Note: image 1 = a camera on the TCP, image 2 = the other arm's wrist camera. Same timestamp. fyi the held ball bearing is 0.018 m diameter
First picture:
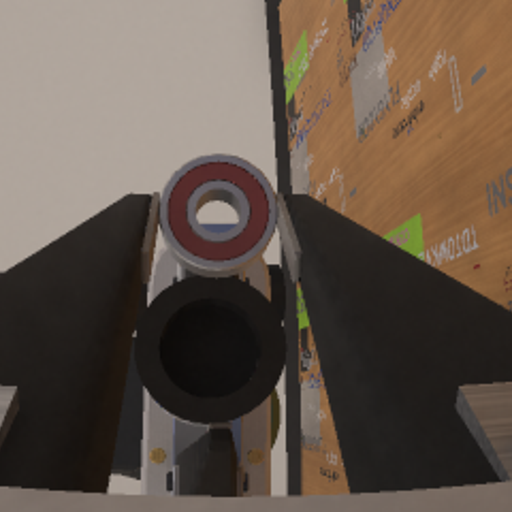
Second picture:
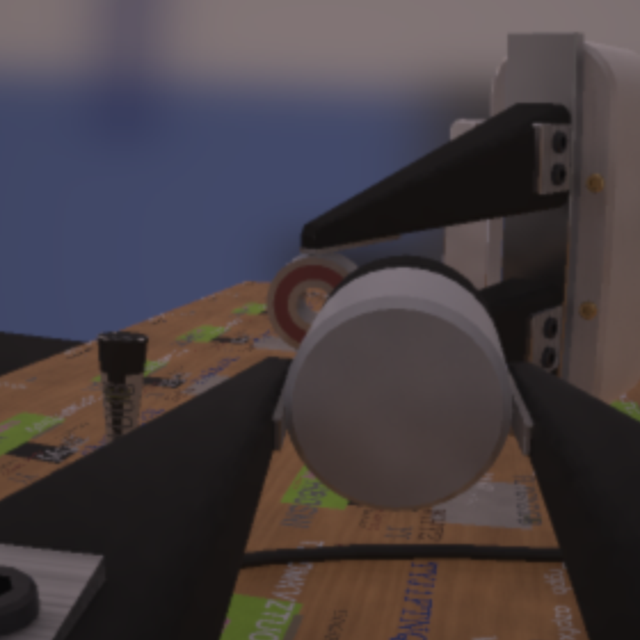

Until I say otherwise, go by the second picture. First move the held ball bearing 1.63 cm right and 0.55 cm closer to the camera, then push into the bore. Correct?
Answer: Not yet. Tilt the held ball bearing's rear end 3 degrees left, pivoting on its leading end. Then make that move, and guide it straight in.
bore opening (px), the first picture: (210, 347)
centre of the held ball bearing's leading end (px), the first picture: (216, 221)
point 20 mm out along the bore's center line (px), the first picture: (214, 333)
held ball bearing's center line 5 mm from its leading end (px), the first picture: (217, 214)
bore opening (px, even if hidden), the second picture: (405, 345)
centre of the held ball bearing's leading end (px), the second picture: (314, 306)
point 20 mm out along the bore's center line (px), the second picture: (409, 314)
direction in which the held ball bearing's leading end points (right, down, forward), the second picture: [-0.19, 0.17, -0.97]
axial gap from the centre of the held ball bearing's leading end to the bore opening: 2.47 cm
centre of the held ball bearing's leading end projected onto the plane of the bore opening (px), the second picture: (293, 342)
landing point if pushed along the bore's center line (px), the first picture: (212, 256)
